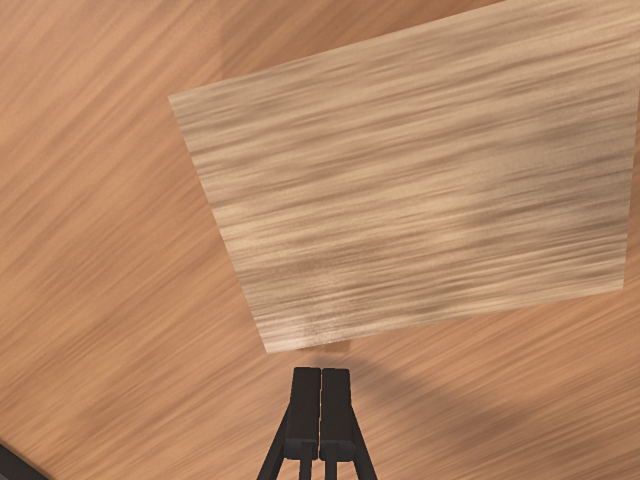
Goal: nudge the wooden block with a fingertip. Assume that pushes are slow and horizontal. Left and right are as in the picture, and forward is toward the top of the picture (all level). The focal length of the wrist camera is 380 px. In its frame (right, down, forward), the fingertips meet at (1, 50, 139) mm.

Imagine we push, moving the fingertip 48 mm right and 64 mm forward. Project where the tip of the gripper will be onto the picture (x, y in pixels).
(485, 214)

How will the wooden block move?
It slides, and turns counterclockwise by about 20° (seen from above).
